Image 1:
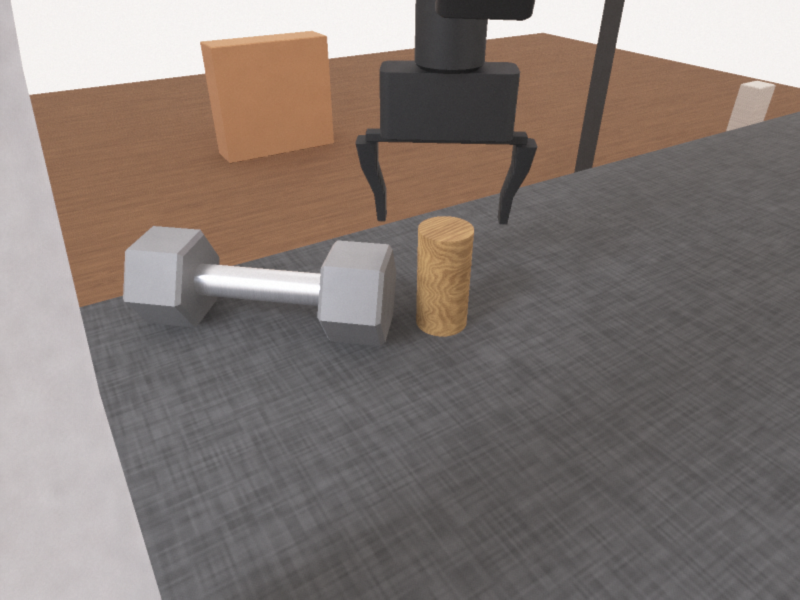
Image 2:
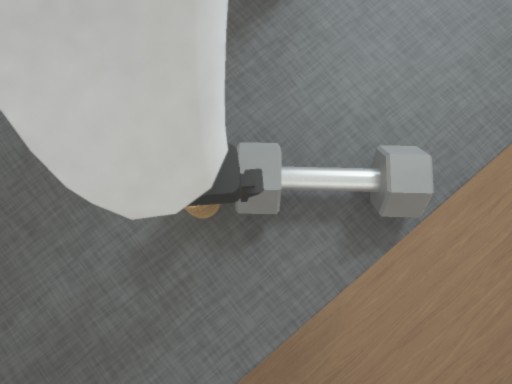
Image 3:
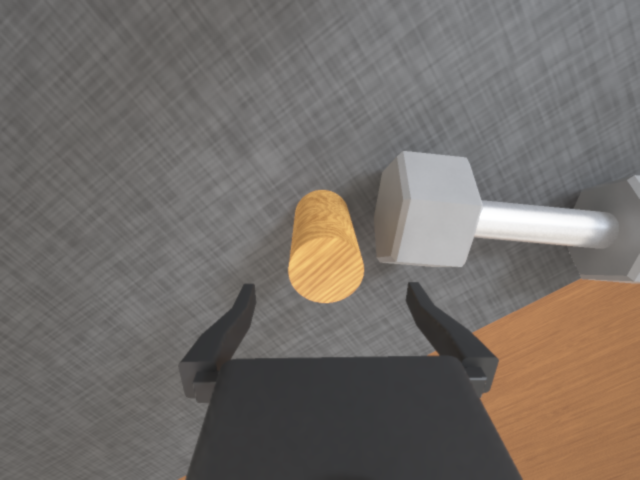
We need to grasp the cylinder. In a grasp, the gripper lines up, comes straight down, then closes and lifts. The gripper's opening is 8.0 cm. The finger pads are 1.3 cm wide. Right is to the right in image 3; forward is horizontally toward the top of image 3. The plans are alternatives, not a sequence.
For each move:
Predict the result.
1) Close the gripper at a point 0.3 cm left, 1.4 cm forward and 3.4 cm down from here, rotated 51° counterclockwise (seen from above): It's held firmly, and lifts cleanly.
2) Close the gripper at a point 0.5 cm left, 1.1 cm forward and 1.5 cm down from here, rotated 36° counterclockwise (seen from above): It's held firmly, and lifts cleanly.
